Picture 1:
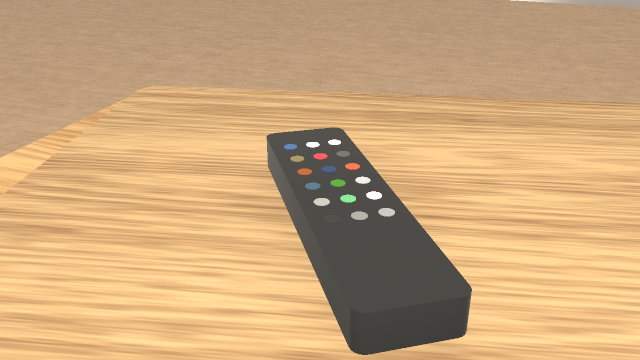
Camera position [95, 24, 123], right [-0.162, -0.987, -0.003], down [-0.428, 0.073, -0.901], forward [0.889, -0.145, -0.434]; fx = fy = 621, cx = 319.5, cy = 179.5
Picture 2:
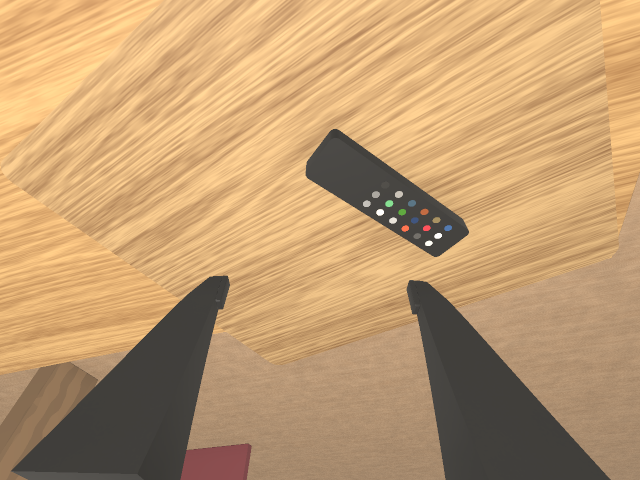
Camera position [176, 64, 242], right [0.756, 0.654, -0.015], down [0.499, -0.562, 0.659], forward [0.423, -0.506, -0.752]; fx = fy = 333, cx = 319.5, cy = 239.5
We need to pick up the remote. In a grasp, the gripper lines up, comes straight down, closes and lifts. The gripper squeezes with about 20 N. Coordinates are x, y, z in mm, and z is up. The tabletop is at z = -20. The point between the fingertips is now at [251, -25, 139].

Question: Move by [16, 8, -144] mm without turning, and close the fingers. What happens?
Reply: A finger catches its edge, and pushes it aside.
